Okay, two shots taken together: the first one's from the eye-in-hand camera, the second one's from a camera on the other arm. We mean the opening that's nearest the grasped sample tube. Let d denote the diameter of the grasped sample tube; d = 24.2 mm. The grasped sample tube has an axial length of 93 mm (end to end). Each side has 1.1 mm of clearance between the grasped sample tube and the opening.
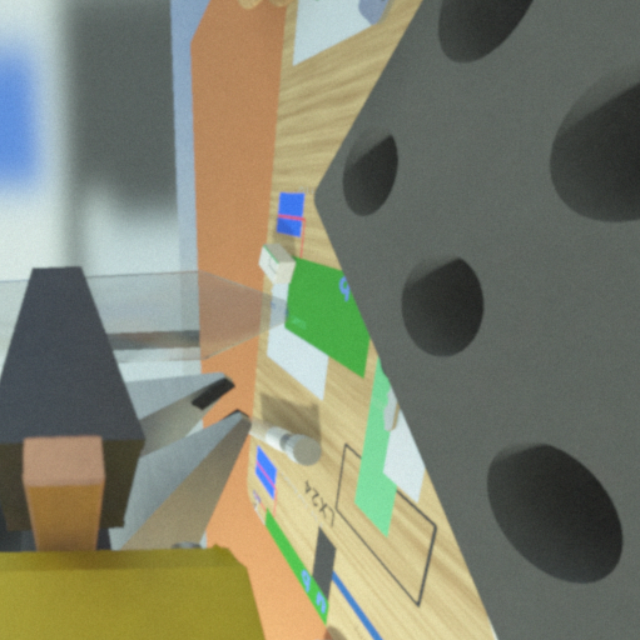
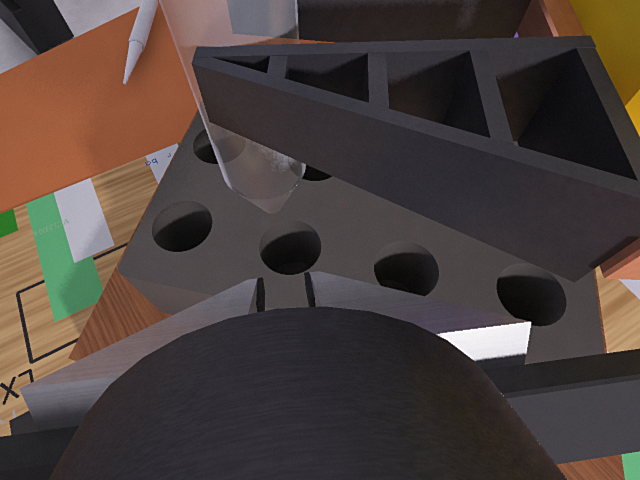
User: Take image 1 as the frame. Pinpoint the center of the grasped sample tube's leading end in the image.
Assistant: [284, 311]

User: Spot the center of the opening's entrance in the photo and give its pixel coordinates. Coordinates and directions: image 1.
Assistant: [438, 305]

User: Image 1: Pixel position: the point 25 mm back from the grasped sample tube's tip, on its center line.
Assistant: [189, 315]

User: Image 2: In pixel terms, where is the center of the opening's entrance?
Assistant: [290, 246]

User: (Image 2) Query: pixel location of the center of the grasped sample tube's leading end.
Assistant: [272, 206]

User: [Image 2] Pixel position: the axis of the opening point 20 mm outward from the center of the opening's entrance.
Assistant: [286, 221]

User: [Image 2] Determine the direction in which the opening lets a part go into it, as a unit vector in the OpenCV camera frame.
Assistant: [0.01, 0.48, 0.87]

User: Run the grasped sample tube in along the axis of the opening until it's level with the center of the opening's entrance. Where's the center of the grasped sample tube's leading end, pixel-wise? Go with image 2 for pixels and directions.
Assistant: [281, 254]

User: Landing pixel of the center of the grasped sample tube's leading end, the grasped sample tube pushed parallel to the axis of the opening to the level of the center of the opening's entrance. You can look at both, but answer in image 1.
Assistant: [422, 305]

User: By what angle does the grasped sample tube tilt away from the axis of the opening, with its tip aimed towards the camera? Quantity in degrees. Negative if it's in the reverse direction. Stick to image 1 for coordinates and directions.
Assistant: 1

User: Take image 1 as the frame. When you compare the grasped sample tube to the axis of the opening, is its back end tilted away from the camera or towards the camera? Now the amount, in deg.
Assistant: 1° away

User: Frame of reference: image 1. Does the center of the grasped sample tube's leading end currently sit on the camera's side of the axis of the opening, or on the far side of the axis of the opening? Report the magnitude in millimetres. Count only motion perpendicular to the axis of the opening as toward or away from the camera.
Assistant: 5 mm to the far side

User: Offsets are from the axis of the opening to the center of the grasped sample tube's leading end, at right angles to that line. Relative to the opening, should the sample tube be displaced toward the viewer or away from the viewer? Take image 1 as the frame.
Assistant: Toward the viewer

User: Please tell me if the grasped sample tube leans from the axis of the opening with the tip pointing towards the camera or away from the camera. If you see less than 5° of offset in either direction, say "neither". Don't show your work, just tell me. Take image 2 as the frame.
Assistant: neither

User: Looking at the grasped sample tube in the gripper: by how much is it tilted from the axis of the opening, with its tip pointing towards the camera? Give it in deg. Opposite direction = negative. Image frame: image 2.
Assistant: -1
